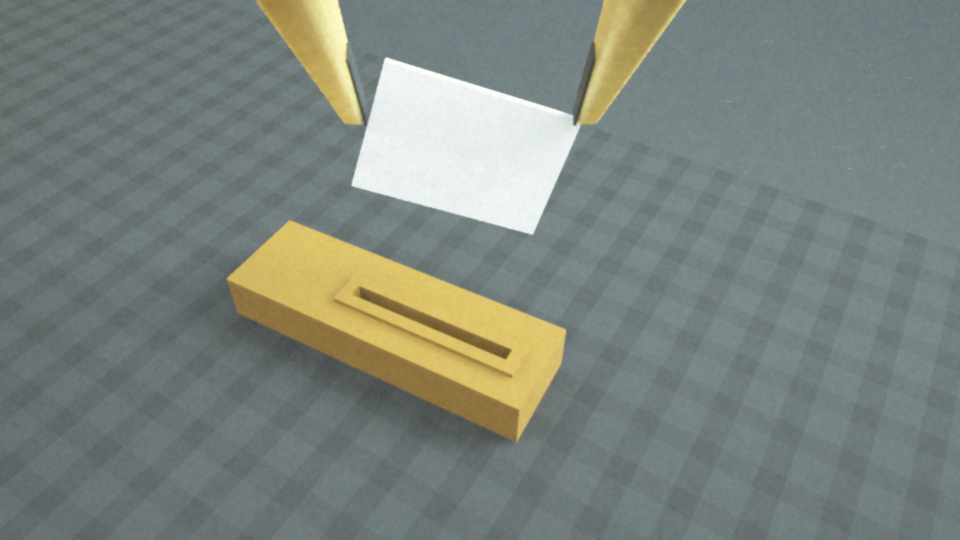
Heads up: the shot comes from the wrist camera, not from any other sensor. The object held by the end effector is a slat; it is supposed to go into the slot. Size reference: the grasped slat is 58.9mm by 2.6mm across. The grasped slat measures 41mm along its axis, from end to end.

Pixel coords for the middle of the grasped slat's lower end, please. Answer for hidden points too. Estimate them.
(444, 209)
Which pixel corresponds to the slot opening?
(429, 321)
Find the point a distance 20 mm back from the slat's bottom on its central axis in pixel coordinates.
(463, 153)
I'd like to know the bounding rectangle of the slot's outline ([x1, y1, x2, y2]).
[351, 285, 512, 359]
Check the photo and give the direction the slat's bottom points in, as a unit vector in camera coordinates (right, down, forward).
[-0.31, 0.79, 0.53]
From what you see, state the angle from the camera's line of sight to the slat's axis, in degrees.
61
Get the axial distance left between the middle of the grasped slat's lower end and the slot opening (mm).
40.4
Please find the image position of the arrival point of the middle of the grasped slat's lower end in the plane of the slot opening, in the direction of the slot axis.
(447, 296)
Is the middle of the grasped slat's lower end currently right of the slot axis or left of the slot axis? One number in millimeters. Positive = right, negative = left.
+6.7
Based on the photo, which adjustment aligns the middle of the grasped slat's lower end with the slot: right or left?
left
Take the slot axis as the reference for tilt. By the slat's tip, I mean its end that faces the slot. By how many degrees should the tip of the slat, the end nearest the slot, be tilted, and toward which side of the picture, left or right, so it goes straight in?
19° to the right
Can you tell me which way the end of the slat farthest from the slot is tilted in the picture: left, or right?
Right
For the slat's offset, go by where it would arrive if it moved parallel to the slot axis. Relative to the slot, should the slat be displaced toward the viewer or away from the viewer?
Toward the viewer
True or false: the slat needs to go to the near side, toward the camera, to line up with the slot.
True
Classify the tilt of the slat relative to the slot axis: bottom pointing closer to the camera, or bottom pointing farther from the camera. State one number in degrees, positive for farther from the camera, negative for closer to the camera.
-10
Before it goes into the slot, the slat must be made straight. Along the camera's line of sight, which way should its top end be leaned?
Toward the camera
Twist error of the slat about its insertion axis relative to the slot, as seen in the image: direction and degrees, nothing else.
counterclockwise 28°
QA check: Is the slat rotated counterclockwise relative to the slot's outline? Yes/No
Yes
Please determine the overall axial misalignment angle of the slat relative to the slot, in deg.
21
